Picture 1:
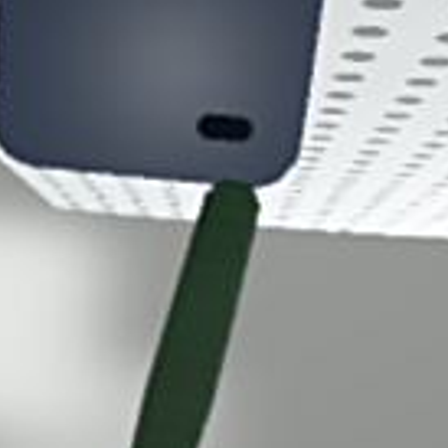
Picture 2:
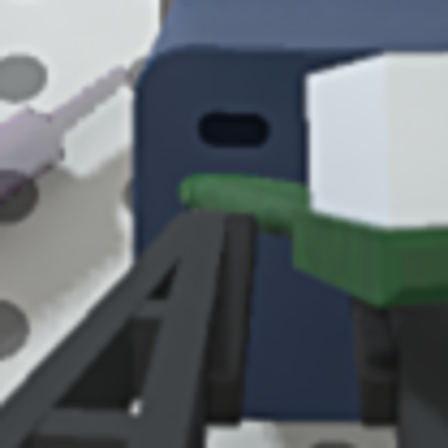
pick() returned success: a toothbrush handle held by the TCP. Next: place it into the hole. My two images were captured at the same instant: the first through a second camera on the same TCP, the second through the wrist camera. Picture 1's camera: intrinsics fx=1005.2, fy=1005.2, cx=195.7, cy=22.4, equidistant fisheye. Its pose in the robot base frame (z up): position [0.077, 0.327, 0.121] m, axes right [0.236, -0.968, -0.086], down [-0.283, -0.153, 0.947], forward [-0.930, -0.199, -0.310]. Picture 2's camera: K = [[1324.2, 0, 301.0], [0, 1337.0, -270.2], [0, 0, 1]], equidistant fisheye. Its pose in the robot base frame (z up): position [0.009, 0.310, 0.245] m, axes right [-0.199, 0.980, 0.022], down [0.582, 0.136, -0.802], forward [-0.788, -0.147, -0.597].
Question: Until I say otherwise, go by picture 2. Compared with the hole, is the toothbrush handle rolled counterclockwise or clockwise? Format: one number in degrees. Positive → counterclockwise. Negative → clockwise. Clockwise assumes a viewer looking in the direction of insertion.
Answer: 1.6
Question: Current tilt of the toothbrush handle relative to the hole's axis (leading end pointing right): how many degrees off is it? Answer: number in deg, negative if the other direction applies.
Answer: -7.4
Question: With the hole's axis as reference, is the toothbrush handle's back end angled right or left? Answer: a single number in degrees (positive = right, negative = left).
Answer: 7.4
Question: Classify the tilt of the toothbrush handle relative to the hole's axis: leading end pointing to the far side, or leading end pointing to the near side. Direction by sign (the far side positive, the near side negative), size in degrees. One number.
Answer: 19.6
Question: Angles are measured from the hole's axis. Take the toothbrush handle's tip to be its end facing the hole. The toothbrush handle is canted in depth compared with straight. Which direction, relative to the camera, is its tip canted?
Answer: Away from the camera
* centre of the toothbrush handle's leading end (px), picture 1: [236, 186]
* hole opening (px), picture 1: [224, 128]
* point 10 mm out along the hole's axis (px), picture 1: [226, 150]
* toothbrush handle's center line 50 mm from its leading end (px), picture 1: [168, 432]
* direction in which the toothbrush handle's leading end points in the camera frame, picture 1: [0.21, -0.57, 0.79]
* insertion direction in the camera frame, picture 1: [0.01, -0.32, 0.95]
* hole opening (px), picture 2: [233, 130]
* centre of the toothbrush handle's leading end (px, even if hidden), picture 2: [213, 190]
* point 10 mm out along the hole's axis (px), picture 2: [230, 150]
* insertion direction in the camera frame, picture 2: [0.00, 0.00, 1.00]
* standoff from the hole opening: 25.4 mm
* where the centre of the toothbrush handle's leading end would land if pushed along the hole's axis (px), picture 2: [224, 134]
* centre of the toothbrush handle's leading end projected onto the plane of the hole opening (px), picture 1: [232, 125]
